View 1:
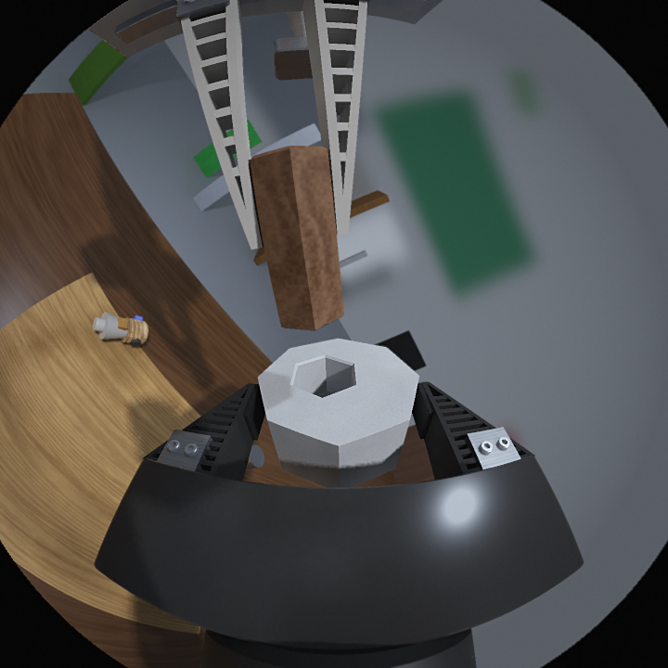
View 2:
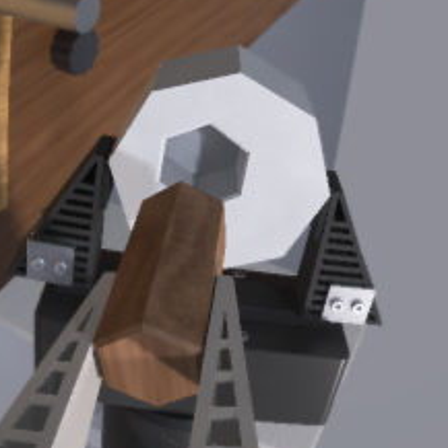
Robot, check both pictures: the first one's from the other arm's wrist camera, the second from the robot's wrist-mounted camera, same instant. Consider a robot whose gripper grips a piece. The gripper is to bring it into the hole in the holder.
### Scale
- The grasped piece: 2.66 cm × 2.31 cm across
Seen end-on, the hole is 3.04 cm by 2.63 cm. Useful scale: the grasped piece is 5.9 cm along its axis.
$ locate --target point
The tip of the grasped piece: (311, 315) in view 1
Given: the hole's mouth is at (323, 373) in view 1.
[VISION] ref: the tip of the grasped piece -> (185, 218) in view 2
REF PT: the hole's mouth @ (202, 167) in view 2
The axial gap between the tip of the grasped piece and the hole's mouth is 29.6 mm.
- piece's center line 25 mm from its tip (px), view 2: (172, 272)
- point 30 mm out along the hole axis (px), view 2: (199, 212)
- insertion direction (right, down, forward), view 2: [-0.10, -0.33, 0.94]
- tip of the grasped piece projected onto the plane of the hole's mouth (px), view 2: (189, 173)
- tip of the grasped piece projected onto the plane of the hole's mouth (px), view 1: (315, 377)

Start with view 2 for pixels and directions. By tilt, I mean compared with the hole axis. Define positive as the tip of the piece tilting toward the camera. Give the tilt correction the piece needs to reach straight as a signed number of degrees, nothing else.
-5

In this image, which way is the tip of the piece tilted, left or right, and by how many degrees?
Right, 5 degrees

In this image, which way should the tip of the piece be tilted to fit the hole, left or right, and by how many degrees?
Left, 5 degrees

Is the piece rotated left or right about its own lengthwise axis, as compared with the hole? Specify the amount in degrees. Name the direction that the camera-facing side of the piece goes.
12 deg left

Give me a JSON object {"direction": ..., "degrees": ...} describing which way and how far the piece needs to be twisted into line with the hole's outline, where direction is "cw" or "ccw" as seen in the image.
{"direction": "cw", "degrees": 12}

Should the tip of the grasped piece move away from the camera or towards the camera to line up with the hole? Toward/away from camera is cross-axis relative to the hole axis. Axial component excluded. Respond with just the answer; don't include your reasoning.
towards

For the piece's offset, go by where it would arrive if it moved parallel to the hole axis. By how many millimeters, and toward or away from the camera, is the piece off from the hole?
2.5 mm away from the camera.

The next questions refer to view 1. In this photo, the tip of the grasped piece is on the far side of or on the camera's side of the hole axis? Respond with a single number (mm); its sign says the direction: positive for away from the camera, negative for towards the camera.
-2.4
